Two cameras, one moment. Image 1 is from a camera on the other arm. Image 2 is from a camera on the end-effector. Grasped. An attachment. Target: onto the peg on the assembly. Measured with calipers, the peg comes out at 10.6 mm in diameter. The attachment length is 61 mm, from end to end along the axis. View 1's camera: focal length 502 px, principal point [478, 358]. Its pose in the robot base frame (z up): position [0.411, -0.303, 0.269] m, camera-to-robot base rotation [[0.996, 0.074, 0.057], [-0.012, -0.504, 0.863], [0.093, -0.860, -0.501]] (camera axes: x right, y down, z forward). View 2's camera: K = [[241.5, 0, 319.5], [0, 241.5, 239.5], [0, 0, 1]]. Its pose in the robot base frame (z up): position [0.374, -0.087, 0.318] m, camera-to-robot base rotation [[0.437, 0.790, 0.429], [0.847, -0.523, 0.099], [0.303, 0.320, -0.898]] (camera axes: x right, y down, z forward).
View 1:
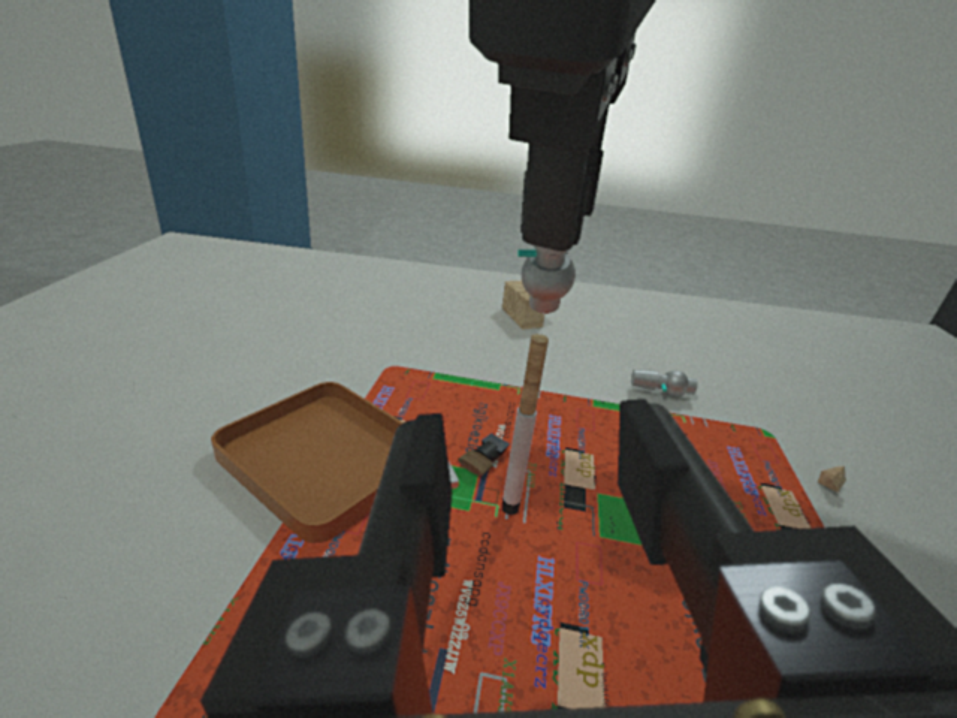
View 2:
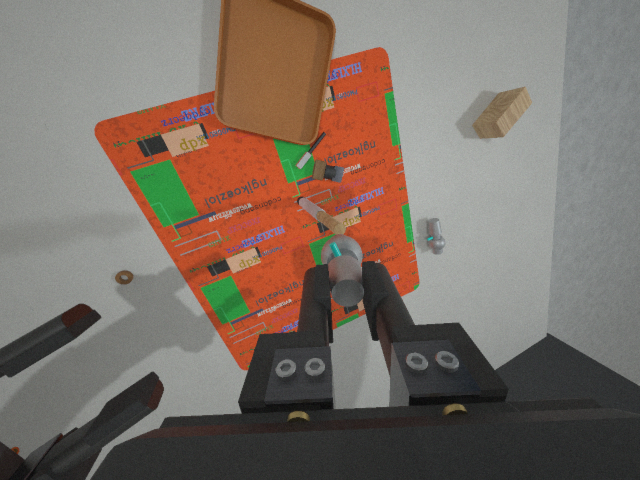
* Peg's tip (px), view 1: [539, 338]
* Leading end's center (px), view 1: [544, 303]
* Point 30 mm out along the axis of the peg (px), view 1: [548, 289]
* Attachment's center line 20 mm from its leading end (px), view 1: [548, 273]
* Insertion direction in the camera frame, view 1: [-0.09, 0.86, 0.50]
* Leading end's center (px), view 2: [339, 244]
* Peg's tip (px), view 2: [340, 229]
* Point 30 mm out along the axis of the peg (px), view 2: [355, 241]
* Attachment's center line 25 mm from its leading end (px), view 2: [342, 259]
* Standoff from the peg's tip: 26.1 mm
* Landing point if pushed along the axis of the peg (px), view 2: [327, 233]
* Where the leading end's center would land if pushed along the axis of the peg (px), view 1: [537, 346]
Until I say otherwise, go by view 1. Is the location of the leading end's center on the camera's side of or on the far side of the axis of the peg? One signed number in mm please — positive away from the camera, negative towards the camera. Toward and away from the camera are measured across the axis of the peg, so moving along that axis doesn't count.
-11.1
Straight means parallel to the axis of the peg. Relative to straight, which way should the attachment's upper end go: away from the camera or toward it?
Its upper end should go away from the camera.
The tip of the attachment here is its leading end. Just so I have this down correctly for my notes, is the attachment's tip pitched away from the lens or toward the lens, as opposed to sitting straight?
Away
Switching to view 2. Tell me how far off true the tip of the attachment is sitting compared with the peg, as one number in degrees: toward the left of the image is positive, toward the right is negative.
-18°
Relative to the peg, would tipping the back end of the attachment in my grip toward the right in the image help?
Yes
